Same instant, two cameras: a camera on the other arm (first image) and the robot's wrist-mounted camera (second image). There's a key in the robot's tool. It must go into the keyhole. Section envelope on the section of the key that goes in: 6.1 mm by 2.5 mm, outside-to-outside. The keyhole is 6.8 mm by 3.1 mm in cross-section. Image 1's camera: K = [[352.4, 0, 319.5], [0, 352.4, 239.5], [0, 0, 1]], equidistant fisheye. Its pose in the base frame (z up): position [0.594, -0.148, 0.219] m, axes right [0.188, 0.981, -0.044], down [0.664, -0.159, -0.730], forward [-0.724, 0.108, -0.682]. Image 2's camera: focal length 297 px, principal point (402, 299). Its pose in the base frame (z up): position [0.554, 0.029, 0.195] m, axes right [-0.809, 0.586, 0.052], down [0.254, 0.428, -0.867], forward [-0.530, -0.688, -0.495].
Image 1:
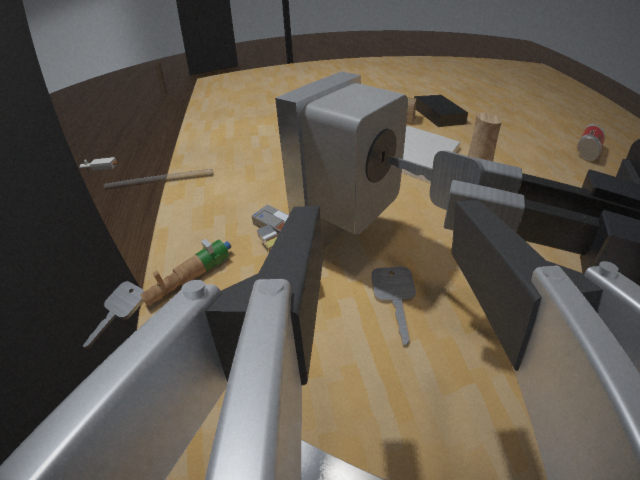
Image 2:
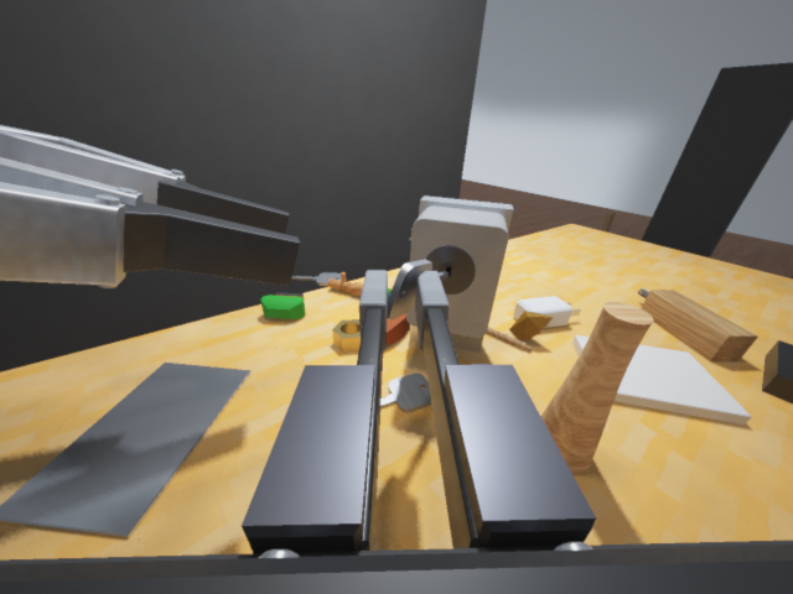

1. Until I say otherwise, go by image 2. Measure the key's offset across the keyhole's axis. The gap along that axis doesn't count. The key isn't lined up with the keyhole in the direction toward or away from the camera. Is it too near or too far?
Too far
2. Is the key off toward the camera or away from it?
away
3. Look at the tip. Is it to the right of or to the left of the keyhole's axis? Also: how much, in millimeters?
1 mm left
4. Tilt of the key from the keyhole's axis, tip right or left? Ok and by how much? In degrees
18° right
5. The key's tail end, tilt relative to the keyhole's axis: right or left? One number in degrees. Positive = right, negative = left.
-18
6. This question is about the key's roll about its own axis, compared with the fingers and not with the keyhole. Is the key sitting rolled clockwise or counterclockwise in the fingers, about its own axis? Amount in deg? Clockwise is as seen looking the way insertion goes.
Can't tell exactly from this view: somewhere between 29° clockwise and 1° clockwise. A closer look or another angle would help.
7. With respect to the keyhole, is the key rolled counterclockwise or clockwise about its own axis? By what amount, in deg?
Unclear from this view: somewhere between 38° clockwise and 9° clockwise. I'd look again from closer, or from another side.
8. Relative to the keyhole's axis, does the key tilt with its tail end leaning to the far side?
No
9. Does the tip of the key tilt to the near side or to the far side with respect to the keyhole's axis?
Far side
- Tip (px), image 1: (388, 160)
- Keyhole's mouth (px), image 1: (383, 156)
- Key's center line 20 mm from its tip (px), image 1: (414, 169)
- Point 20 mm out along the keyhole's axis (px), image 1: (415, 168)
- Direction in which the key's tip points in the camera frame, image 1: [-0.53, -0.38, 0.76]
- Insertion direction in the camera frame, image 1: [-0.77, -0.41, 0.48]
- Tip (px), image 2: (446, 275)
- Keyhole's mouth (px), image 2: (448, 271)
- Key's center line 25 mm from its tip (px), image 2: (428, 282)
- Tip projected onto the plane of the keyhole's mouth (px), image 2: (447, 273)
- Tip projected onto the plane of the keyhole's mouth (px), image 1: (382, 158)
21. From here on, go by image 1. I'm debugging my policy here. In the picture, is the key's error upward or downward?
Downward
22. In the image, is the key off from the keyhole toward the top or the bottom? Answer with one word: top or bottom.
bottom
